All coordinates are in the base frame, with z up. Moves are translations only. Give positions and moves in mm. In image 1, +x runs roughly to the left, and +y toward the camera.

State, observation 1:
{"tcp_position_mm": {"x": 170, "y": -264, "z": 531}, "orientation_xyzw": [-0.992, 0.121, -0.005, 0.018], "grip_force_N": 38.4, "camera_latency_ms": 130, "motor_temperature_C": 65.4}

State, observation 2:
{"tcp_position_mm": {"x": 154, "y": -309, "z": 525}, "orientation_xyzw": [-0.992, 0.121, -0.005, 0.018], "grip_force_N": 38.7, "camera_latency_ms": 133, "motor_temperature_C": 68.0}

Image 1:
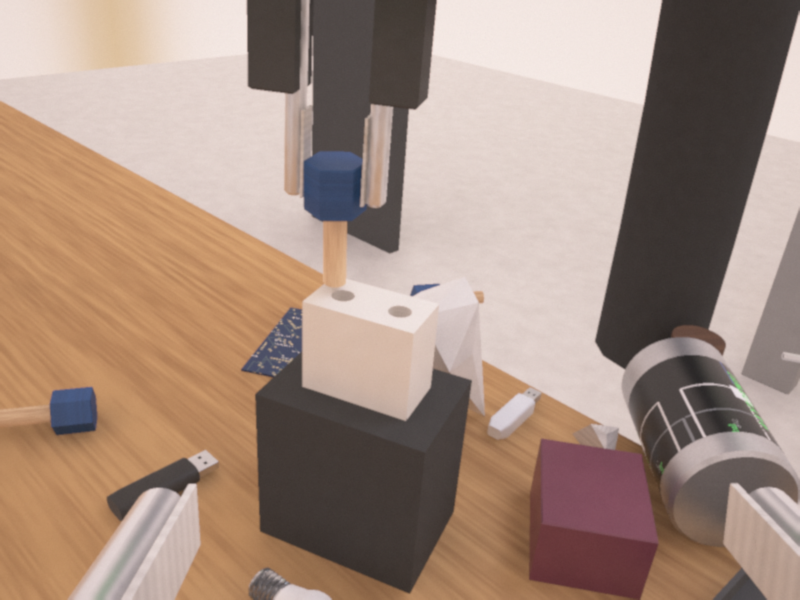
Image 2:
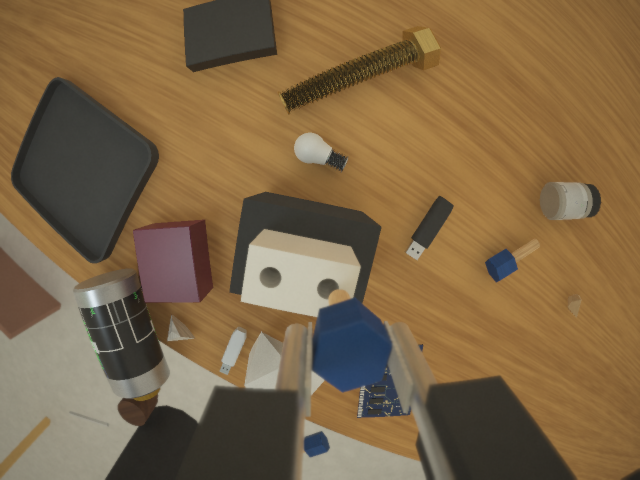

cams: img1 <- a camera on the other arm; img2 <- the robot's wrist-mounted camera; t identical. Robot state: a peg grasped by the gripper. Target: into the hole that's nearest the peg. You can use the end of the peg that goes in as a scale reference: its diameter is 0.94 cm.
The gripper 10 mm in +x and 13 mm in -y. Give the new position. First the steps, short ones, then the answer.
Now at {"x": 154, "y": -309, "z": 525}
Move by {"x": 10, "y": -13, "z": 0}
x: 154 + 10 = 164
y: -309 - 13 = -322
z: 525 + 0 = 525
=> {"x": 164, "y": -322, "z": 525}
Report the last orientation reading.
[-0.992, 0.121, -0.005, 0.018]
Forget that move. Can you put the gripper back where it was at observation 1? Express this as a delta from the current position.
{"x": 16, "y": 45, "z": 6}
